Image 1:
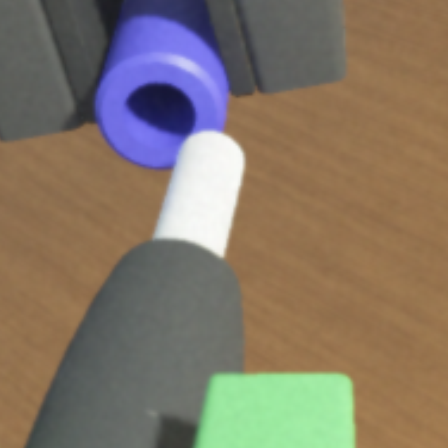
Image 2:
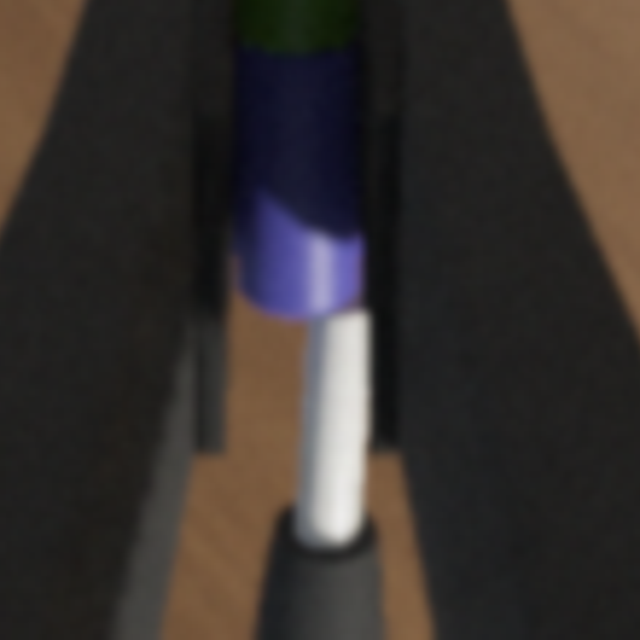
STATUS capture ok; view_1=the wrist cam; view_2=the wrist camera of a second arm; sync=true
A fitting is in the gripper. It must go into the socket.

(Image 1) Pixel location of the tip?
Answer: (211, 160)

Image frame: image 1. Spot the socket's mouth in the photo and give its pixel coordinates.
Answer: (159, 115)

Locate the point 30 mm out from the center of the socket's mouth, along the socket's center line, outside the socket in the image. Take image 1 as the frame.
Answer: (95, 424)

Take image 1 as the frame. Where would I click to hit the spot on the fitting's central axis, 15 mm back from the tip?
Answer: (173, 301)

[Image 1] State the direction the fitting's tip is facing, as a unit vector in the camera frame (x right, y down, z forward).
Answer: [0.03, -0.49, 0.87]

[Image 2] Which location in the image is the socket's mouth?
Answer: (296, 286)

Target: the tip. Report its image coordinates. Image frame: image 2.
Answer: (340, 301)

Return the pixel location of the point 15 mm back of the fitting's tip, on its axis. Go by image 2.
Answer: (325, 537)

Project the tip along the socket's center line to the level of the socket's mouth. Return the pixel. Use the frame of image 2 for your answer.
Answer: (340, 266)

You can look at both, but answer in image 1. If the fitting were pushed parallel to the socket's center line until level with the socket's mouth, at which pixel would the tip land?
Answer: (213, 142)

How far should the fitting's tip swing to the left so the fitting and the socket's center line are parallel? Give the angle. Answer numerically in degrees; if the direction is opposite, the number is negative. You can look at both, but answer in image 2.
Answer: 3

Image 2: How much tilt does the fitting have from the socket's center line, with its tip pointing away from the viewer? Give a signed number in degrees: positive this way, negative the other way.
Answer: 0

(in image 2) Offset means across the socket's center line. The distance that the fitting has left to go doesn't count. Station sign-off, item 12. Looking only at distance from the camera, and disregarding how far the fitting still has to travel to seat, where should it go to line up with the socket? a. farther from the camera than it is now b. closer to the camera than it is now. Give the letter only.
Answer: b
